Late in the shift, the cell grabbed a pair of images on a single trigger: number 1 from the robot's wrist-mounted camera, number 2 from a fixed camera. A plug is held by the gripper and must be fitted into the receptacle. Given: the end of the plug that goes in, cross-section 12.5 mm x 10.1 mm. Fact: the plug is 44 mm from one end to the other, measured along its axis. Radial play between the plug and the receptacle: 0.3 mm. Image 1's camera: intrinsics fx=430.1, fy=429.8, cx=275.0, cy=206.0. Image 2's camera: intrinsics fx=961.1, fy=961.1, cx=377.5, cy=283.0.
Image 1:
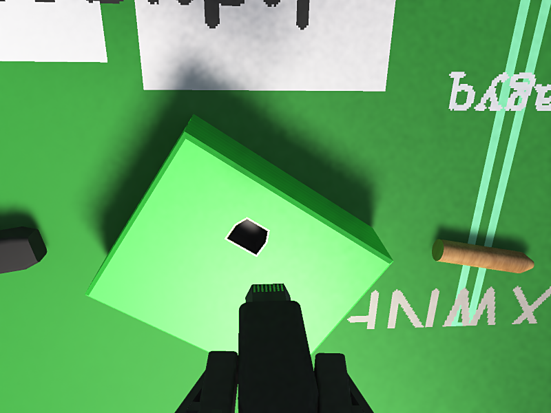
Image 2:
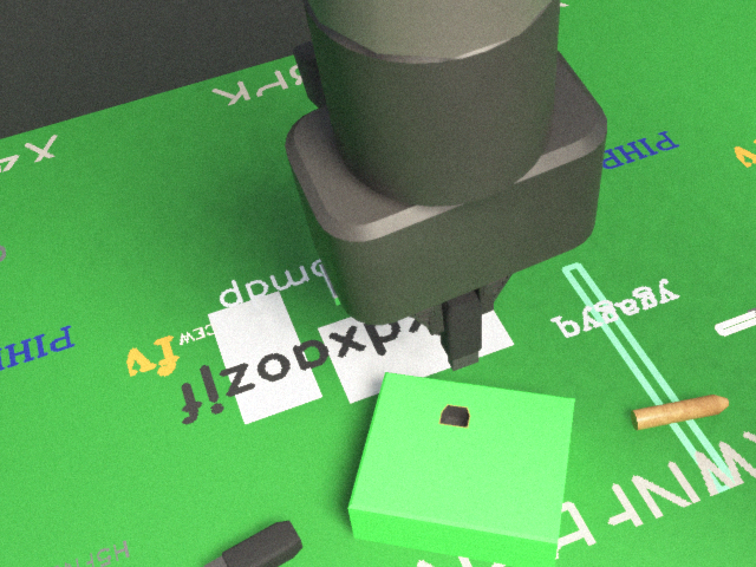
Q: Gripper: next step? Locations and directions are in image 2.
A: Roll the plug 34° clockwise, as seen from its rear end. Shift the plug 4 mm left and 3 mm closer to the camera. Then slide it straight in.
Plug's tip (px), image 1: (267,298)
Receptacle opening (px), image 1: (249,235)
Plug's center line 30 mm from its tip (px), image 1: (275,380)
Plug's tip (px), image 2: (461,358)
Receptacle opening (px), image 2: (455,415)
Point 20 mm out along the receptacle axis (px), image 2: (454,391)
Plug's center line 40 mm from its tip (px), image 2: (459,301)
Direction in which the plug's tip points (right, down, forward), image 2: [0.08, 0.66, 0.75]
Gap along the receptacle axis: 42 mm
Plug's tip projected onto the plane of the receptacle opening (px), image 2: (462,410)
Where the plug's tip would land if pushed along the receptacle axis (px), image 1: (261,232)

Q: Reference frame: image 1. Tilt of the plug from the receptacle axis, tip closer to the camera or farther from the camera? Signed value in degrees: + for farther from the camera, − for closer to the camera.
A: 0
